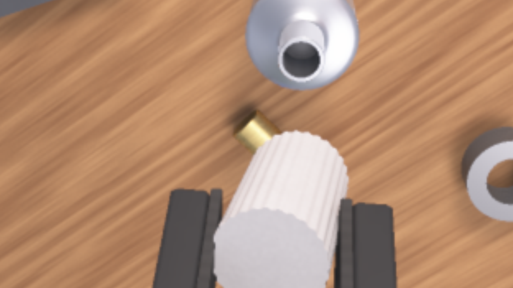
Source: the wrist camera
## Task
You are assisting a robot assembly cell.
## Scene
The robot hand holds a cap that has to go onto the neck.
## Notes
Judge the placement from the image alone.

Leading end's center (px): (298, 177)
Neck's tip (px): (301, 60)
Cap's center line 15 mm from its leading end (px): (282, 223)
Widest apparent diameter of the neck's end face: 47 px
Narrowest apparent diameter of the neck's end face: 45 px
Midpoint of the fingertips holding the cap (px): (280, 214)
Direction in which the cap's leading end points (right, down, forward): [0.20, -0.30, 0.93]
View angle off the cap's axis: 27°
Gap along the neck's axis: 62 mm
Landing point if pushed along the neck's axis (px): (302, 54)
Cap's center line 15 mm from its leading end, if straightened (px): (297, 226)
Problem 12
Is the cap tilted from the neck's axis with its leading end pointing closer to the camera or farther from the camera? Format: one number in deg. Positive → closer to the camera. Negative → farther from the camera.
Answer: -1
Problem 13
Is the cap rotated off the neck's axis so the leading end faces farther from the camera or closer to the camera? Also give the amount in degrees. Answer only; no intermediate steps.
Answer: 1° farther
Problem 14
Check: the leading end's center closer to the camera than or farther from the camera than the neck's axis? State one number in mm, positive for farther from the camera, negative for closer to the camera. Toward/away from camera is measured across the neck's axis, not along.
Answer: -1
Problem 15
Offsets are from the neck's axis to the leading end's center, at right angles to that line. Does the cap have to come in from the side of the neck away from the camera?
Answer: No
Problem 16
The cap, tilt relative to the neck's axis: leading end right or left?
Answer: Right
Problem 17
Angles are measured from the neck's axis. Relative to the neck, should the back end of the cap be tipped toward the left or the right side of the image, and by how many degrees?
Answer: Toward the right side, 8 degrees
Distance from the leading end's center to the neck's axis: 1 mm
